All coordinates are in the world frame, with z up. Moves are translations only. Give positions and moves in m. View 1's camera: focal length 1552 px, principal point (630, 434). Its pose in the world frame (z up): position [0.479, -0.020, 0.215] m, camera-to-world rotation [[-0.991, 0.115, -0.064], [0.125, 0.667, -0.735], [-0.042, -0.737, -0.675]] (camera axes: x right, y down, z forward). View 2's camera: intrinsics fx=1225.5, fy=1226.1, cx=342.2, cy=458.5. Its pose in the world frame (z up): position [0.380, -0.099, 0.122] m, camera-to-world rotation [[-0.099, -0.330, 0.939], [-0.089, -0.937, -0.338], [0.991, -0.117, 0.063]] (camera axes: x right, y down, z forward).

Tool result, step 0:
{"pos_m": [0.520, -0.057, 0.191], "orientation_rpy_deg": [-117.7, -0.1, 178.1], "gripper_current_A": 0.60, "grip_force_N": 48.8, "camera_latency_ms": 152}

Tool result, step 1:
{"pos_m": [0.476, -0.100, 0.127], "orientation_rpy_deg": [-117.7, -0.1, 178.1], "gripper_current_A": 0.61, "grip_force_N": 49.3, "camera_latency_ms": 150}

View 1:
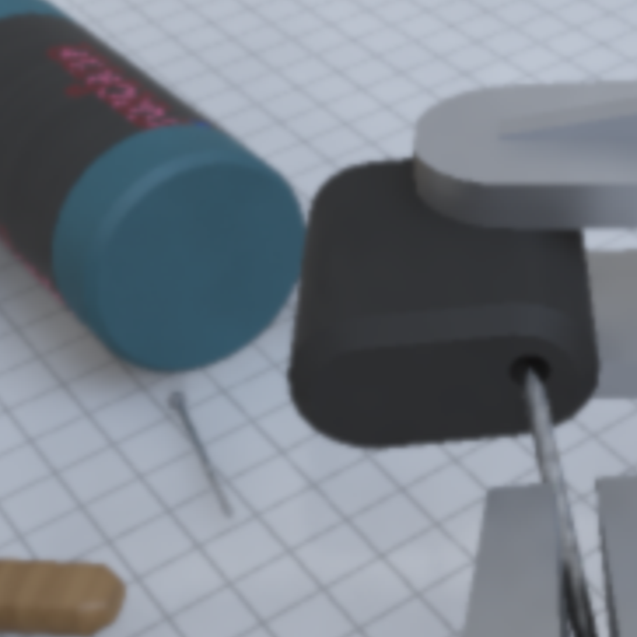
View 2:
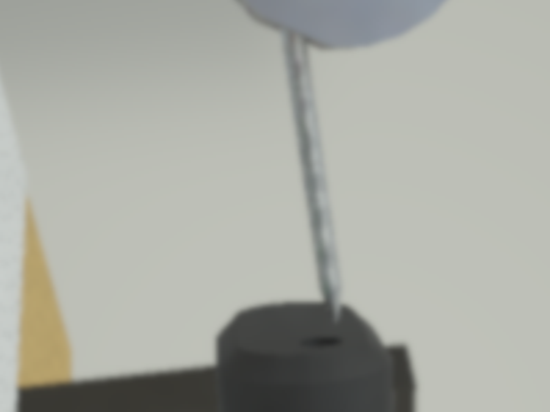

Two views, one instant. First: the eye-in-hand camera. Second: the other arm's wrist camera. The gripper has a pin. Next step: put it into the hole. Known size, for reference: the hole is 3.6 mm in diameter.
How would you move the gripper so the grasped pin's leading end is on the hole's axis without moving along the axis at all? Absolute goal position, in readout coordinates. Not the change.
[0.476, -0.100, 0.126]
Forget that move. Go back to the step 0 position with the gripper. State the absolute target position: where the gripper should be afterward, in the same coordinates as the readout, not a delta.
[0.520, -0.057, 0.191]
